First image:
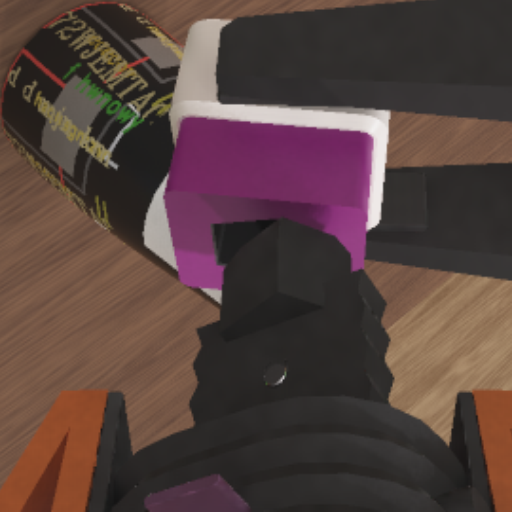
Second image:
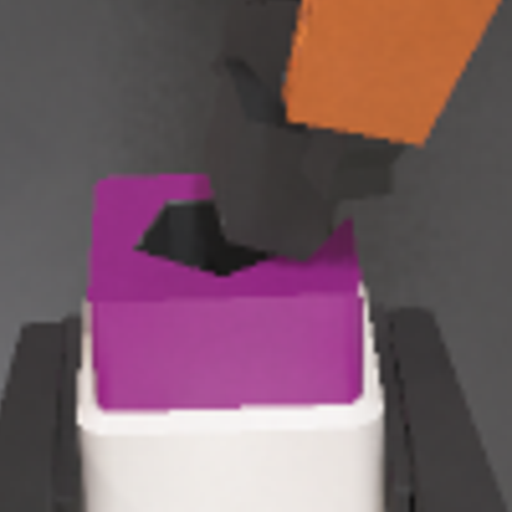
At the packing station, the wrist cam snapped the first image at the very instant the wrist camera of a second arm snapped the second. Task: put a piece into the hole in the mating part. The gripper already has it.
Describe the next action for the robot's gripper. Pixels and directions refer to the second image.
Tilt the piece's rear end 15 degrees to the left and 7 degrees away from the viewer, pivoting on its tip. Twist it 28 degrees clockwise, as seen from its rear end. Shift the piece 4 mm to the left and 3 mm away from the viewer. Then guide it straight in.
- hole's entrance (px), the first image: (267, 250)
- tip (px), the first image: (290, 252)
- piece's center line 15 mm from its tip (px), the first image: (290, 368)
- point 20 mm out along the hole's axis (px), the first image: (240, 429)
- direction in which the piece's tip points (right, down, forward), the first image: [0.00, -0.57, 0.82]
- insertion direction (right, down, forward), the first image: [0.12, -0.76, 0.64]
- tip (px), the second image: (271, 222)
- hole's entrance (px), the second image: (221, 232)
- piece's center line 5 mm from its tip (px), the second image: (286, 169)
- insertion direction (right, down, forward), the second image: [0.07, 0.90, 0.42]
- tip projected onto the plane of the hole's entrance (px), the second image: (272, 247)
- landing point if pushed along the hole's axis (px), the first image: (292, 234)
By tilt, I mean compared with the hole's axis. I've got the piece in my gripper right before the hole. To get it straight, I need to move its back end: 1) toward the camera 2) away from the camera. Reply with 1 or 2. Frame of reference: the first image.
2
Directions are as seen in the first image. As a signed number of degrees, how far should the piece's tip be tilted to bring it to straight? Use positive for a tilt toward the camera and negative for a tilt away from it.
+15°
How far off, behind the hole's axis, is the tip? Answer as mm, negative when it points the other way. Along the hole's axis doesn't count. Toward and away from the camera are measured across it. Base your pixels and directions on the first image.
-4
